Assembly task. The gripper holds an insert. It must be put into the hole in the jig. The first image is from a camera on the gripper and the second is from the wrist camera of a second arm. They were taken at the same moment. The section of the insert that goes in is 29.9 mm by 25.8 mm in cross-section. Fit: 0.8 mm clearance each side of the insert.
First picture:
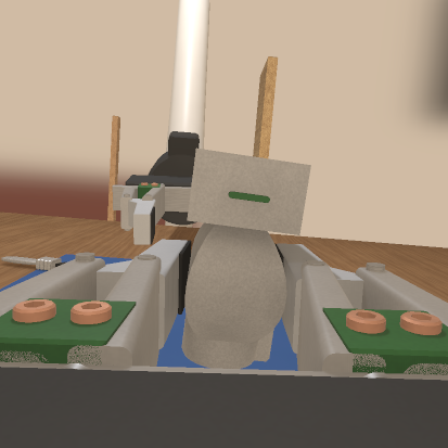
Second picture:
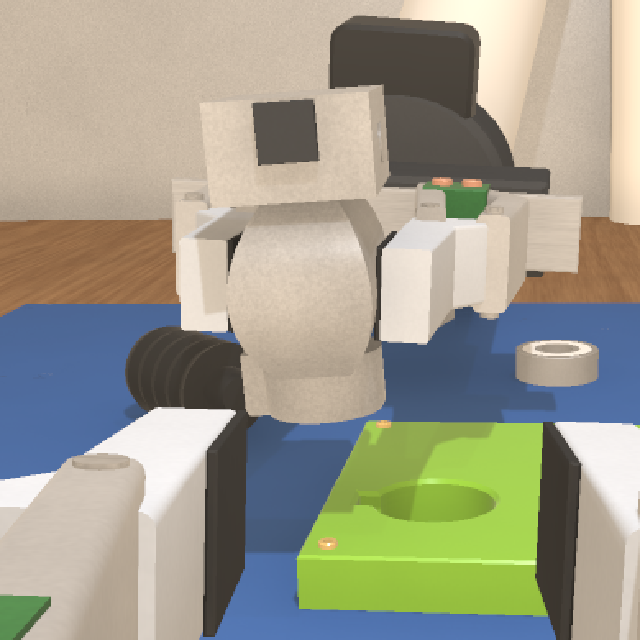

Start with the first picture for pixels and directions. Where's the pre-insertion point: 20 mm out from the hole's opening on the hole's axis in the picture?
(147, 369)
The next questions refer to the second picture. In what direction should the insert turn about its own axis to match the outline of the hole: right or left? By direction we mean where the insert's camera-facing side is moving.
left
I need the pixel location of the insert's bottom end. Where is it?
(327, 407)
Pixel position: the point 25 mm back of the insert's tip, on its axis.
(316, 294)
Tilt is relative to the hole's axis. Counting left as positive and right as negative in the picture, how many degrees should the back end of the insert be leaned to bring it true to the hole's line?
-3°
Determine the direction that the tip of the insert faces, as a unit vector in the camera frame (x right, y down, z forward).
[0.07, 0.97, 0.25]
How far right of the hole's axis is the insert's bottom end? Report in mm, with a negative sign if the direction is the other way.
-23.4
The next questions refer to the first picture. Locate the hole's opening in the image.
(144, 427)
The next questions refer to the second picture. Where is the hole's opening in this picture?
(435, 499)
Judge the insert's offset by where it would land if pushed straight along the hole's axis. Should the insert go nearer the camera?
No
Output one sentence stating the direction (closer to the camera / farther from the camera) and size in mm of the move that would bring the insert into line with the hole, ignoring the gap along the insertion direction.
Move it 5.6 mm farther from the camera.
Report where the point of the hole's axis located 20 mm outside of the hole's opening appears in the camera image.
(433, 414)
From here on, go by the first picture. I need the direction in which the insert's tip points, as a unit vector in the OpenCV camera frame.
[-0.14, 0.98, 0.13]
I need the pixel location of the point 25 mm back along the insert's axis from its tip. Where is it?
(228, 283)
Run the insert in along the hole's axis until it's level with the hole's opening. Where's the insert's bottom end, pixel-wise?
(213, 416)
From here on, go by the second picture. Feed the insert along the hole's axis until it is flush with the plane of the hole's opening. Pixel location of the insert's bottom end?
(330, 510)
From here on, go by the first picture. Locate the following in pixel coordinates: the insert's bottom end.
(218, 353)
